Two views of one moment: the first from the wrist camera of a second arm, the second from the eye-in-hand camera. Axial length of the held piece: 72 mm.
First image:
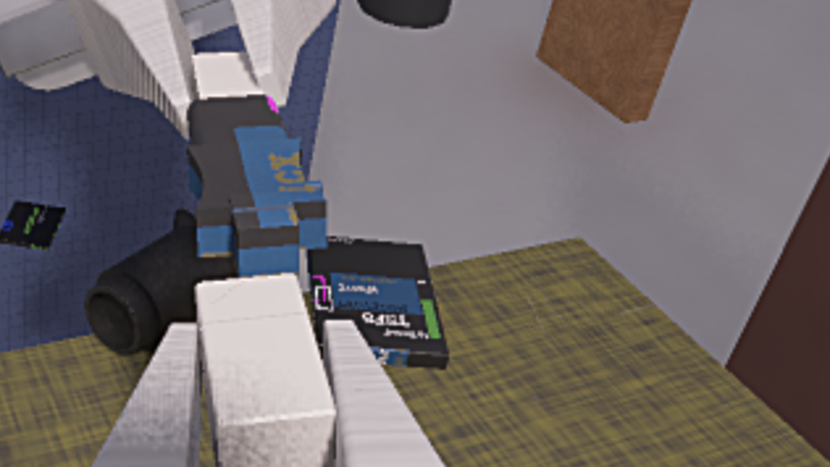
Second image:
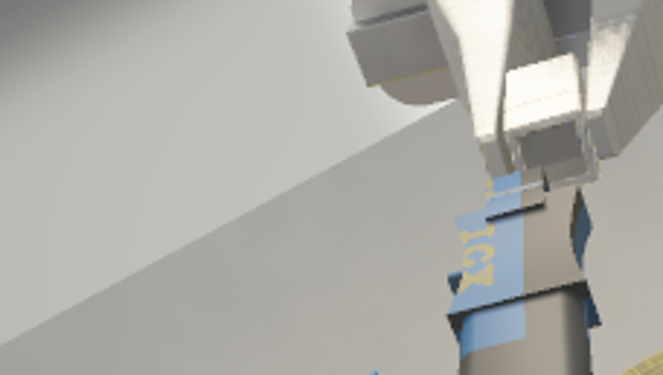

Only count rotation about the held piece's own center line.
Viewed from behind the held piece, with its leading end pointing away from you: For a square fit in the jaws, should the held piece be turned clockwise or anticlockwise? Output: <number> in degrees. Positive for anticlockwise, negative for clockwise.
-17
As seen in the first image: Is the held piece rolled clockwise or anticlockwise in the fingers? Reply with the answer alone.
Clockwise
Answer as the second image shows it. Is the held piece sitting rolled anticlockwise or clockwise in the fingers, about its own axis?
Anticlockwise
